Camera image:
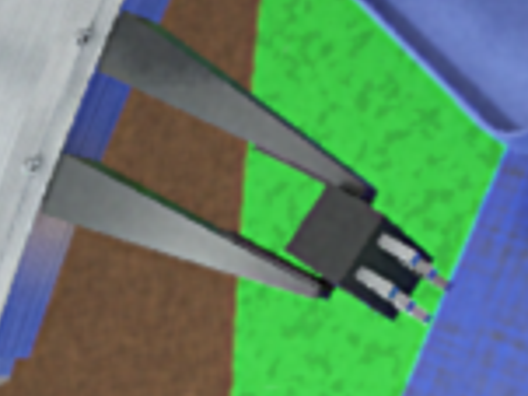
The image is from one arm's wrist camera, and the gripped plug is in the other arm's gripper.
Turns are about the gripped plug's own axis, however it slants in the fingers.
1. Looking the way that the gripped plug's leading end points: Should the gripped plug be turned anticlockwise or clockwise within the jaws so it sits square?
clockwise
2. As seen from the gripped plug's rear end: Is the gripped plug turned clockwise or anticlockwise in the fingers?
anticlockwise
